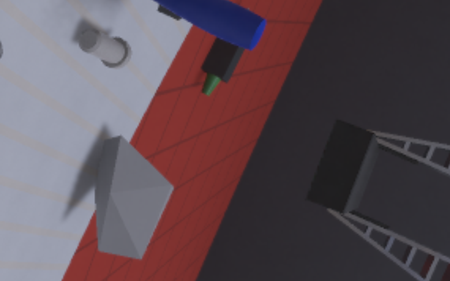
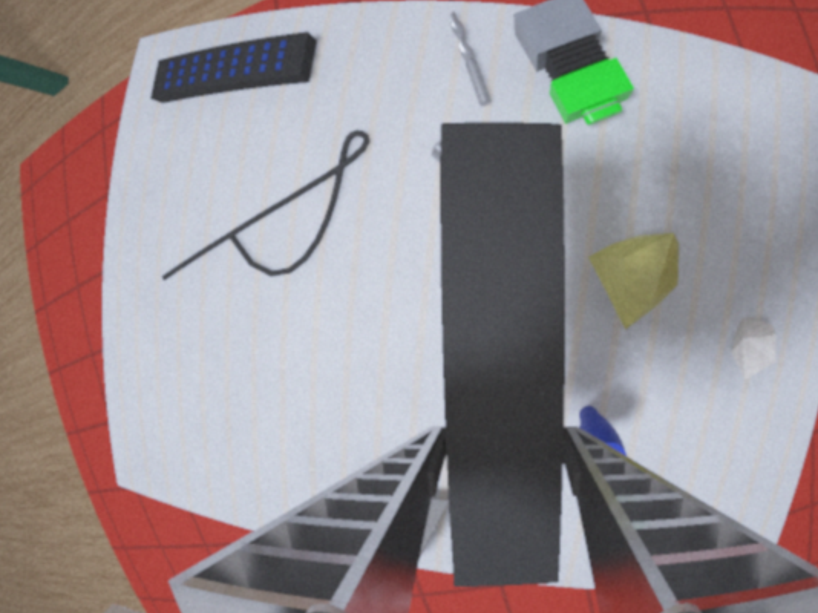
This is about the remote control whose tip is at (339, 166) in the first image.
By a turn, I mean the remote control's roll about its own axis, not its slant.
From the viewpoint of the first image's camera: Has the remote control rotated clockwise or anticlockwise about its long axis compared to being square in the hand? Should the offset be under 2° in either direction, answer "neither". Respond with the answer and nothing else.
anticlockwise
